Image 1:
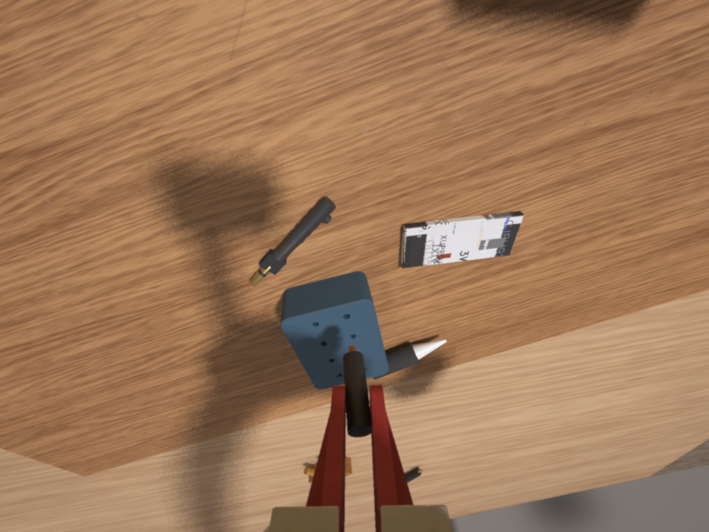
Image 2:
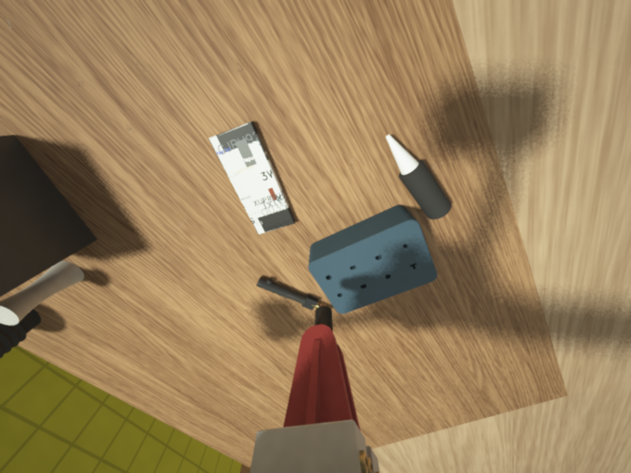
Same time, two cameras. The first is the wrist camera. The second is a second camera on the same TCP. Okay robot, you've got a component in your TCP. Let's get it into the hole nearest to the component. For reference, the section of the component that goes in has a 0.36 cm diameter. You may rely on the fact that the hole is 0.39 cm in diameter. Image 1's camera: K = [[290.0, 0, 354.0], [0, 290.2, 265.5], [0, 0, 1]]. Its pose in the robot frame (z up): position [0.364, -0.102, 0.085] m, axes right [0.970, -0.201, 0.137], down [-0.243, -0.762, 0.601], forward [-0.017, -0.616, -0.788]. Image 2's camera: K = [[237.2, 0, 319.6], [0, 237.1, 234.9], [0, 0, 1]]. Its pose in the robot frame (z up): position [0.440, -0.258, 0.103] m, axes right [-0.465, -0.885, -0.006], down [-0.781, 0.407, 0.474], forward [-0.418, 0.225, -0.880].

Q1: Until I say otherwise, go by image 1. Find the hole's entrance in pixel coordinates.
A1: [346, 316]

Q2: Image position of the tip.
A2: [352, 347]

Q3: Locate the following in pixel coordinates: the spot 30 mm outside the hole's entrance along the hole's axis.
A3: [354, 365]

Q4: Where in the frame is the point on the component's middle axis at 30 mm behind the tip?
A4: [358, 412]

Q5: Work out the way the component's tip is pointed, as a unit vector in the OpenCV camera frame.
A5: [-0.08, -0.60, 0.80]

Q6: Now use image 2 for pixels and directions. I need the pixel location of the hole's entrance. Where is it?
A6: [328, 277]

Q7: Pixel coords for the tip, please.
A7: [323, 304]

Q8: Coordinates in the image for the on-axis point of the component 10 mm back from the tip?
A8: [323, 318]

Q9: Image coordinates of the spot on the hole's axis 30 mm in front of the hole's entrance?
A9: [330, 312]

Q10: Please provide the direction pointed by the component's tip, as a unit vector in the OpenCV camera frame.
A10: [0.00, -0.52, 0.85]

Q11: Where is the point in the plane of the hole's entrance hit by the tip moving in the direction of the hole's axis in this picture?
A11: [323, 278]

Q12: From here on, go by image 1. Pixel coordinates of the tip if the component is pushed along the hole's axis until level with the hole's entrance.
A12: [346, 311]

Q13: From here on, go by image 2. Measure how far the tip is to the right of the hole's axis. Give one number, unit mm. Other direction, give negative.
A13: -3.6

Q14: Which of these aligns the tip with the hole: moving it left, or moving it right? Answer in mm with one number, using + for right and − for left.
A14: 3.6

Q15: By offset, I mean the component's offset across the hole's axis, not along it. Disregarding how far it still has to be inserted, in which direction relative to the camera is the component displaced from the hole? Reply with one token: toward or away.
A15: away

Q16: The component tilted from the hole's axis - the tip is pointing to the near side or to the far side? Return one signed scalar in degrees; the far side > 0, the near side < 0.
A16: -3.1

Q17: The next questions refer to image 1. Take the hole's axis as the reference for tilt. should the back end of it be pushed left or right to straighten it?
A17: right

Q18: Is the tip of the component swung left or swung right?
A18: It's swung right.
